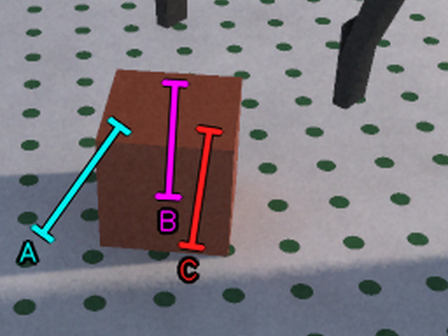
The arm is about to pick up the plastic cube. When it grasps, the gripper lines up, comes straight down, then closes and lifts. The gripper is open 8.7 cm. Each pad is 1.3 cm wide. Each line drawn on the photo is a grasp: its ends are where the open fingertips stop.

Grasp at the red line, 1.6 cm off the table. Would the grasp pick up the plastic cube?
Yes.
